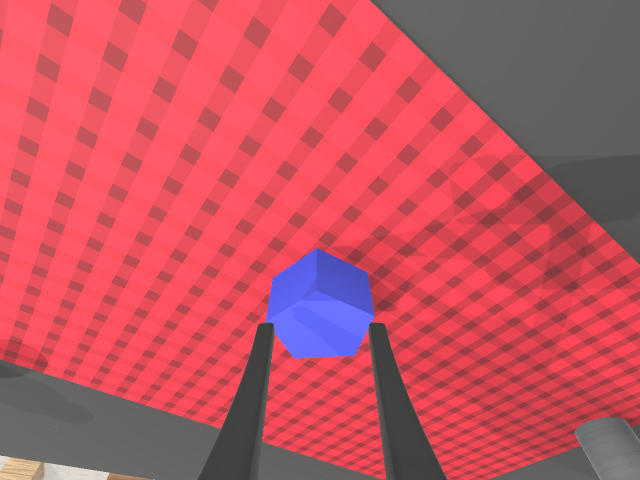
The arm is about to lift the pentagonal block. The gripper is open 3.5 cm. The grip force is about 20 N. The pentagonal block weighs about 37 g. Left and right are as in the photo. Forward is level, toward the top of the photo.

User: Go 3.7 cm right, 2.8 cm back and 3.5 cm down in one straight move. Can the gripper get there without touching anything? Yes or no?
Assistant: No
